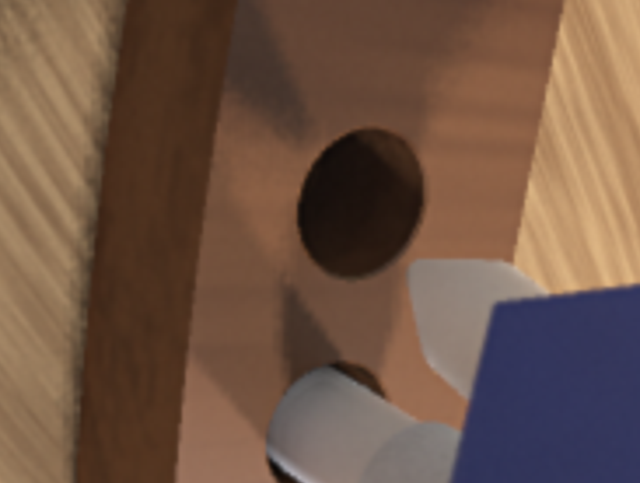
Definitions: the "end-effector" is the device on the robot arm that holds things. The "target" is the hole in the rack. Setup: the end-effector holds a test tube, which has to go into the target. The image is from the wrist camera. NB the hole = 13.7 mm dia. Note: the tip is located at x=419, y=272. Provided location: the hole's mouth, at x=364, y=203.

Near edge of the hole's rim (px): x=307, y=176
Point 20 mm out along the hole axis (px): x=508, y=266
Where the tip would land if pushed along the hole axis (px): x=374, y=250

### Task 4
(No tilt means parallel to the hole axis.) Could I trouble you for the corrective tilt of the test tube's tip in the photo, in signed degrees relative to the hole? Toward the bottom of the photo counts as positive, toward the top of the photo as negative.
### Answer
+9°

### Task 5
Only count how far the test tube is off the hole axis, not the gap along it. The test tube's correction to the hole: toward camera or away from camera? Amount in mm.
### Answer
Toward camera, 3 mm.

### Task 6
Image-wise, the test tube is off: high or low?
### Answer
Low

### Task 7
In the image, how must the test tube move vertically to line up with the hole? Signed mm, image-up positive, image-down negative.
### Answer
+3 mm
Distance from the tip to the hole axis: 5 mm
